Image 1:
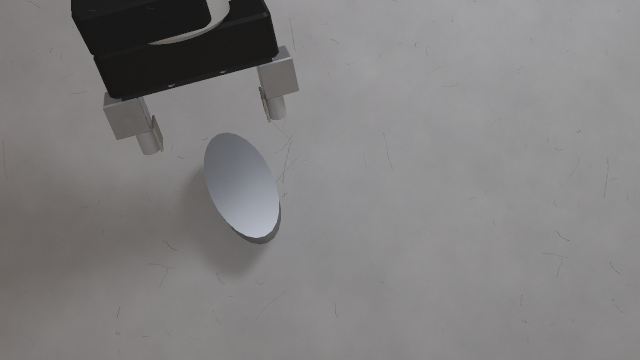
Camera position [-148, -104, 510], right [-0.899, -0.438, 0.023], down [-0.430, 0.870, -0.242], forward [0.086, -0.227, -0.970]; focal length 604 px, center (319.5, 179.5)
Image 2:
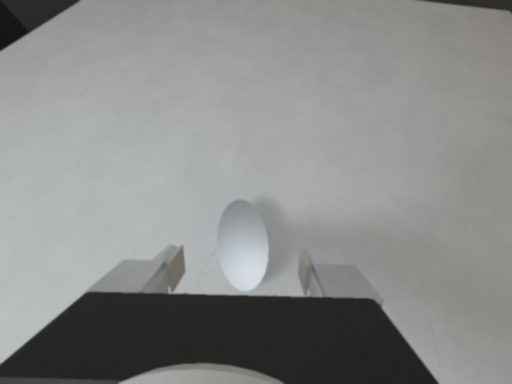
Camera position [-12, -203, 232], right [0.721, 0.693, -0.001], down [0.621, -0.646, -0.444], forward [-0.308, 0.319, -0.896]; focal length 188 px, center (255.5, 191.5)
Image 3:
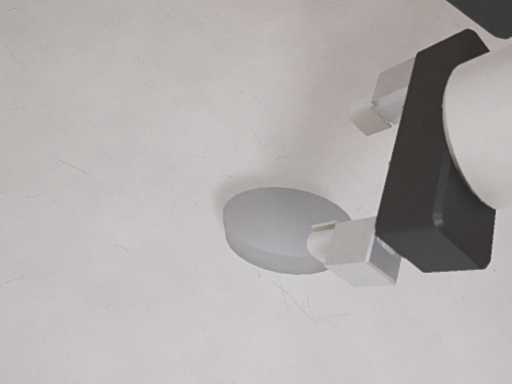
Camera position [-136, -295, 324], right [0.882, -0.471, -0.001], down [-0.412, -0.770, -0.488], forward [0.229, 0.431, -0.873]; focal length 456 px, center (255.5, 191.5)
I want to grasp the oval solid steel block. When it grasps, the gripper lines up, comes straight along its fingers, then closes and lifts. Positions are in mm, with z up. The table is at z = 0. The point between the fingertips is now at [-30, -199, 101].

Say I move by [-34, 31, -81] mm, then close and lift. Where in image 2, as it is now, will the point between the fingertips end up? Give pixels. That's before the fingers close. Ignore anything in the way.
[244, 225]

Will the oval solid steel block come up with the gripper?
Yes.

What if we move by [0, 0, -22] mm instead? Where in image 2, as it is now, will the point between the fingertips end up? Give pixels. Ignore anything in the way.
[243, 263]

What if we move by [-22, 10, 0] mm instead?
[230, 227]

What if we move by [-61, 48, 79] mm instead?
[212, 62]

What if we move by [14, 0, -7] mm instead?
[256, 276]

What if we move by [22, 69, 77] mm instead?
[403, 136]

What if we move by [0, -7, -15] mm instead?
[236, 269]

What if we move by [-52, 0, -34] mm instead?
[204, 222]
